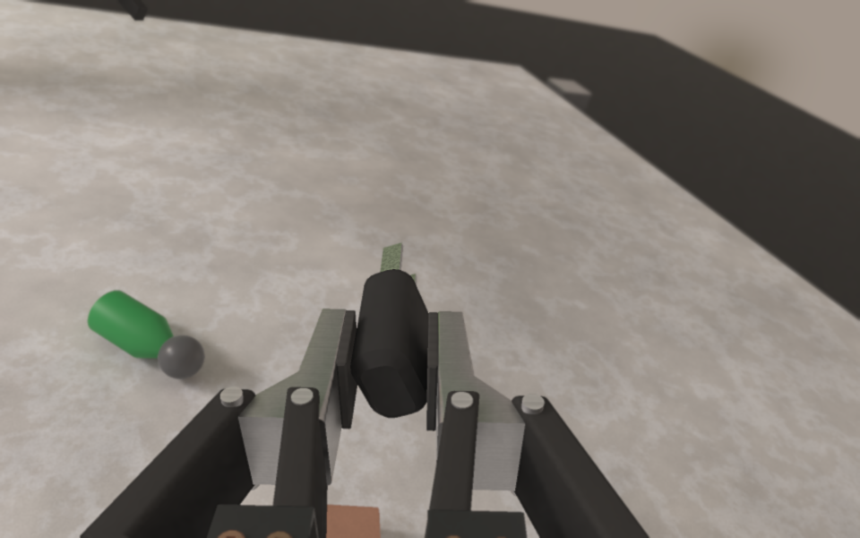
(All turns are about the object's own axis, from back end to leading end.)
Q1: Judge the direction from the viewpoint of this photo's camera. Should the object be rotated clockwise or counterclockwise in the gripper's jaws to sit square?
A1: Clockwise
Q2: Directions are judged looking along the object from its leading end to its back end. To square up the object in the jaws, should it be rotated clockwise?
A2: No
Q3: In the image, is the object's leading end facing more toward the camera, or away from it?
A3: Away
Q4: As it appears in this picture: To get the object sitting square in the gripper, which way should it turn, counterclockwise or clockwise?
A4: Clockwise
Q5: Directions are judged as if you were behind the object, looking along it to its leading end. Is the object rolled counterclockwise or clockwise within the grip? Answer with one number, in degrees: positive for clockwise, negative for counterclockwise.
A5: -20
